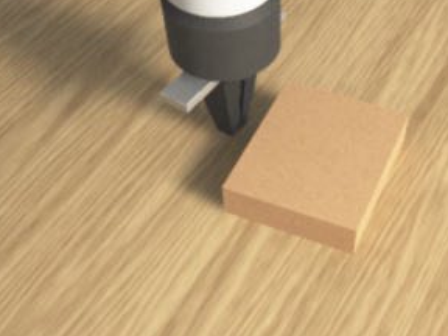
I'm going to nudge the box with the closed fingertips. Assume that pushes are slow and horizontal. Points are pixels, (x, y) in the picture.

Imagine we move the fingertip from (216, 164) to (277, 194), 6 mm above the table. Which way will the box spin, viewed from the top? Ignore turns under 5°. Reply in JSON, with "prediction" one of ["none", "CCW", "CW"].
{"prediction": "CCW"}
